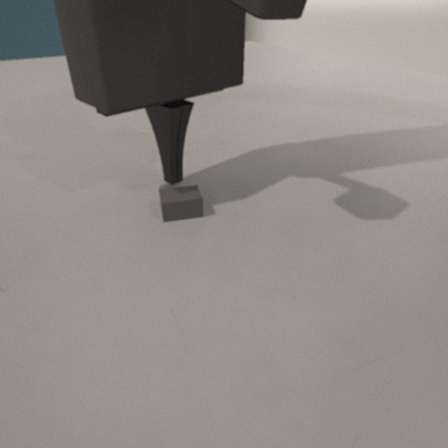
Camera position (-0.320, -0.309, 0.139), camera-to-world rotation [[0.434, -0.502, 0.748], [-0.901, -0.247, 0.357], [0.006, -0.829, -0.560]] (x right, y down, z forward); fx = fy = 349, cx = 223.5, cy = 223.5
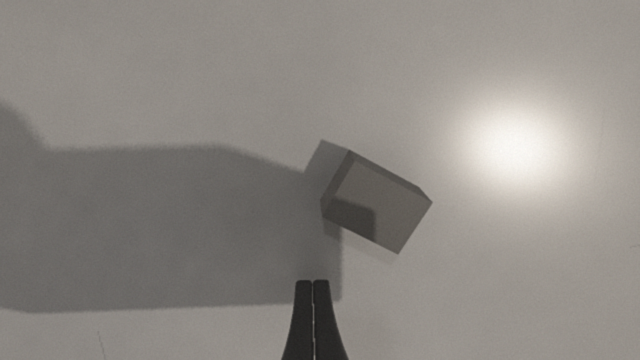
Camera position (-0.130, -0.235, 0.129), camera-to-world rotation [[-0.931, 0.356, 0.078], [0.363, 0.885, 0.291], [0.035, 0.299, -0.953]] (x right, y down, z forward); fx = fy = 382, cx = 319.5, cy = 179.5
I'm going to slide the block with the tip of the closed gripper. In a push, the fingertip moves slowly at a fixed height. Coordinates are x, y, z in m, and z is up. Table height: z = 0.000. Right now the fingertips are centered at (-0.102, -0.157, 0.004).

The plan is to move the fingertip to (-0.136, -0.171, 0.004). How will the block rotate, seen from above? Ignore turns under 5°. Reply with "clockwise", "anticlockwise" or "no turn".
anticlockwise

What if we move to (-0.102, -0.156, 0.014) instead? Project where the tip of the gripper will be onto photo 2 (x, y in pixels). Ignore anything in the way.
(314, 311)
